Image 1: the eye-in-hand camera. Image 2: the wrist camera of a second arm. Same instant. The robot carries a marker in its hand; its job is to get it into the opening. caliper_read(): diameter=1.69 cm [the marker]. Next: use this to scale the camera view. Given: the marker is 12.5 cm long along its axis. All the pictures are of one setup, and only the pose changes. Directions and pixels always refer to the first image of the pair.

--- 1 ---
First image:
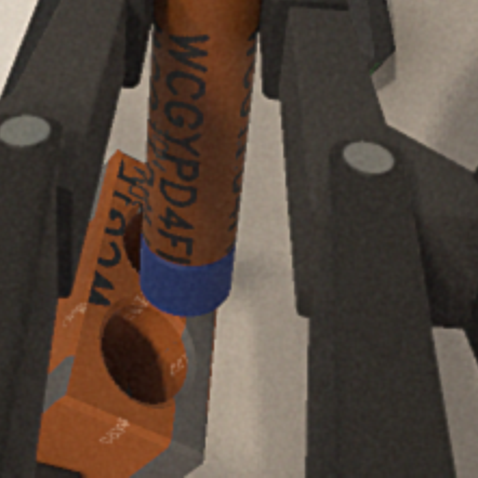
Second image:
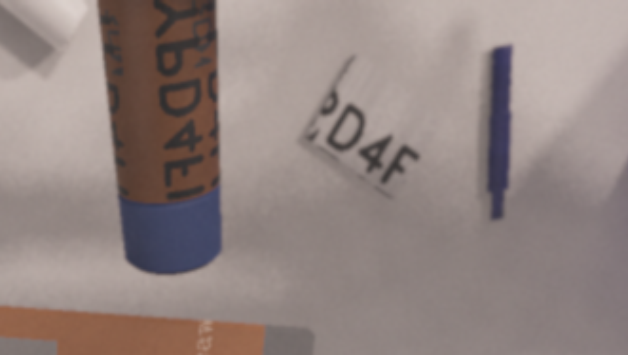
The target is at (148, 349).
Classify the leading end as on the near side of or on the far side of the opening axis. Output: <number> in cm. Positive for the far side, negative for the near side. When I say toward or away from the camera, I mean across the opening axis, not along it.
0.65
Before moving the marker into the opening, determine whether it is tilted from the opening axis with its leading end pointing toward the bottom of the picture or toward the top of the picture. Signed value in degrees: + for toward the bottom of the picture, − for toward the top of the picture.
30
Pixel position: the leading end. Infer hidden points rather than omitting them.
(185, 284)

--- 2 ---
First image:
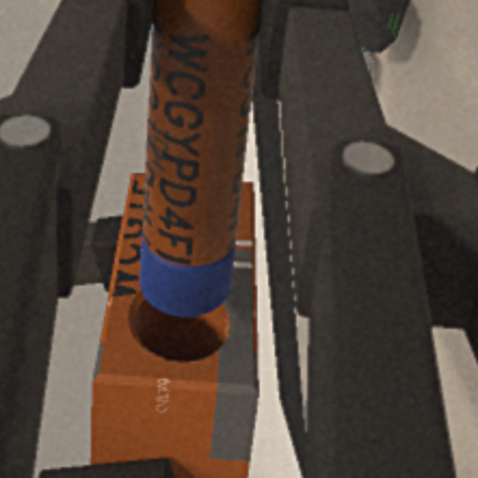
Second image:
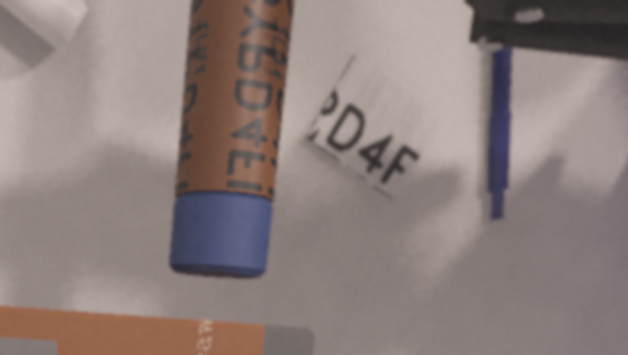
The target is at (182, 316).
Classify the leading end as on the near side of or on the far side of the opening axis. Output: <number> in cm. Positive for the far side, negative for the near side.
0.00
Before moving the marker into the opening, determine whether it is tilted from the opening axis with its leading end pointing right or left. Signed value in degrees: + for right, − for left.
0
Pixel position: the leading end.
(185, 284)

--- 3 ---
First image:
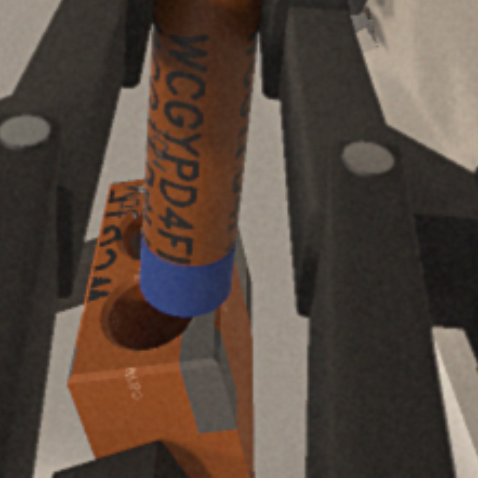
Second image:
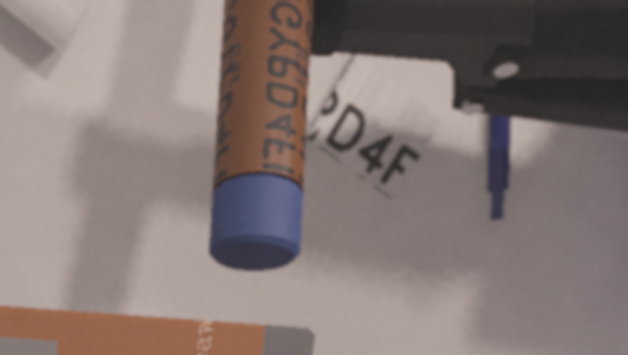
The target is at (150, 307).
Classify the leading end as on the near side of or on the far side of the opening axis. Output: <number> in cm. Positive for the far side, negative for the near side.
-1.02
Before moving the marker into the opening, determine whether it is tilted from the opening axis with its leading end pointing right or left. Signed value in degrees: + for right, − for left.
-15
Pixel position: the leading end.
(185, 284)
